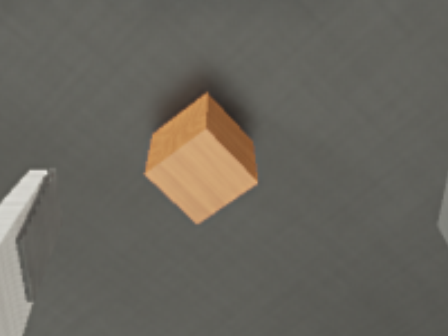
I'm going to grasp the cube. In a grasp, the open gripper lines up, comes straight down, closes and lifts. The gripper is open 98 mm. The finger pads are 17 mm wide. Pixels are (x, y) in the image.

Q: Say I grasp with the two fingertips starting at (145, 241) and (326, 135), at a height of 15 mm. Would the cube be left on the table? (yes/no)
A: no
